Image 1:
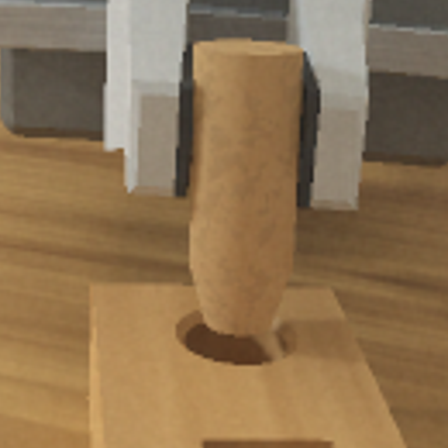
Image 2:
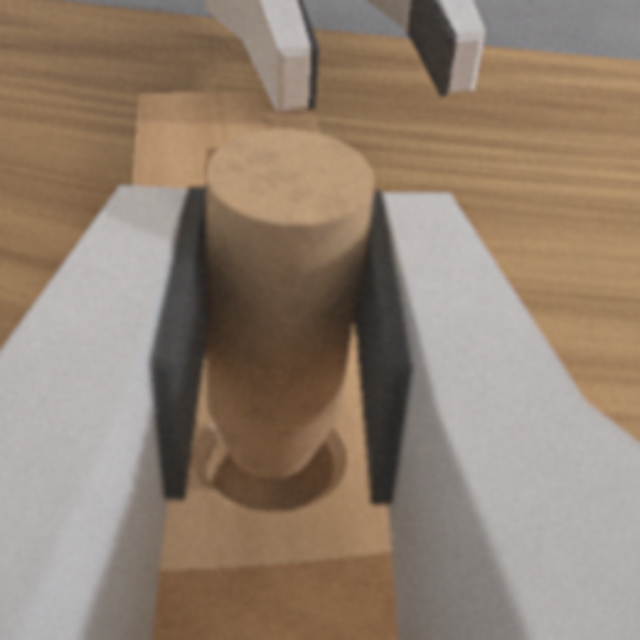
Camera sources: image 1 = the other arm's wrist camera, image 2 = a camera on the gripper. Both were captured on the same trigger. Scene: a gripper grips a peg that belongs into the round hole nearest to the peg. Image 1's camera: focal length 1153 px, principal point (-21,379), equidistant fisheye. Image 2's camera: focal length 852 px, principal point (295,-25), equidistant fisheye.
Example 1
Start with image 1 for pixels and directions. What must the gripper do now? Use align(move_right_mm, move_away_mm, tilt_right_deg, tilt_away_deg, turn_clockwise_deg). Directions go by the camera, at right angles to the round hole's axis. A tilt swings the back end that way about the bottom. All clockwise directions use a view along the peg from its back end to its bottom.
align(0.0, -0.1, 2, -6, 0)
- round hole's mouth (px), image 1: (236,334)
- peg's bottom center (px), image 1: (238,323)
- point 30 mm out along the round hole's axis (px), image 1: (254,123)
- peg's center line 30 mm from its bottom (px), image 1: (246,104)
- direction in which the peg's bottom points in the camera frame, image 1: [0.03, 0.91, 0.40]
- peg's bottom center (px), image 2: (270,446)
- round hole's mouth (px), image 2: (270,455)
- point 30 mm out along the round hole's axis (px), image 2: (274,236)
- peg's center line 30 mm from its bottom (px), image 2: (285,242)
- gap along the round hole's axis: 1.7 mm
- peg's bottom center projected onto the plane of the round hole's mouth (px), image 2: (270,456)
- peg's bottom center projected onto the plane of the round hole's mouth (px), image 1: (236,334)
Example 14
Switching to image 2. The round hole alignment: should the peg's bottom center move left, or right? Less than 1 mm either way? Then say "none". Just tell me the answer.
none
